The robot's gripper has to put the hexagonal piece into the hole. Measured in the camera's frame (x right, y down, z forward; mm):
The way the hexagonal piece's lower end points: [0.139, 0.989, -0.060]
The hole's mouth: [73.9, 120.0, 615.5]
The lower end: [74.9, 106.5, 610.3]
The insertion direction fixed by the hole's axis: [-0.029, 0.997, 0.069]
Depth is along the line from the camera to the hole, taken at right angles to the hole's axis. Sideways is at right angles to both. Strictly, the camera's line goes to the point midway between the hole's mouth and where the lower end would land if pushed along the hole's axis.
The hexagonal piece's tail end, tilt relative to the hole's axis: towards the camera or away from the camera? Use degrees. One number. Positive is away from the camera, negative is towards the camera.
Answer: 6
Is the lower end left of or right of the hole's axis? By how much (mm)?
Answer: right, 1 mm
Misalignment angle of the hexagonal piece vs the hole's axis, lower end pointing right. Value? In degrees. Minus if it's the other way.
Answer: 11
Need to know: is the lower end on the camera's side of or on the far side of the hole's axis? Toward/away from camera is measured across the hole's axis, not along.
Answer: camera's side
